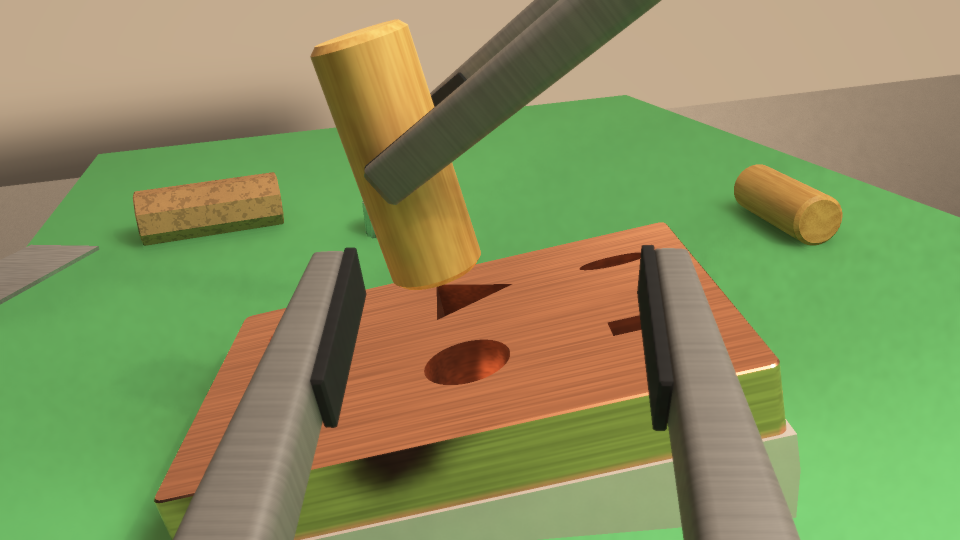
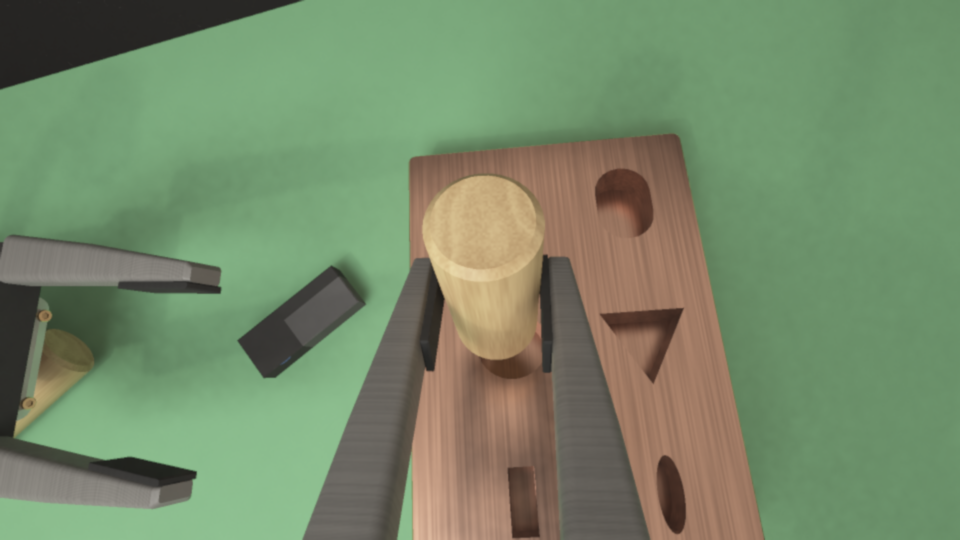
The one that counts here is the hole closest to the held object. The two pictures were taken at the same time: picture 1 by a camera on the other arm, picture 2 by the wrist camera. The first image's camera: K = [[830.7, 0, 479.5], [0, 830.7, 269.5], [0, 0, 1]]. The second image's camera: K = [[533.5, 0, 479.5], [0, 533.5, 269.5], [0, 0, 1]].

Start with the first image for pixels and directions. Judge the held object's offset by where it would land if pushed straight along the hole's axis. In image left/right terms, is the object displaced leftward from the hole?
Yes
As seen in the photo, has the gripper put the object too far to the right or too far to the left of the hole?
It has put it too far to the left.
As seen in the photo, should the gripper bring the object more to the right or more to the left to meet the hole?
It should bring it more to the right.
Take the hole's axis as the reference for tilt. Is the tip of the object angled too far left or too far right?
Too far right
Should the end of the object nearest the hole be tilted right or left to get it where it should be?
left
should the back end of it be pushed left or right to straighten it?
right
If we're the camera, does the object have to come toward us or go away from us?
away from us
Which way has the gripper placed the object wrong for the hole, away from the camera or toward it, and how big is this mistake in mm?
Toward the camera, 4.1 mm.
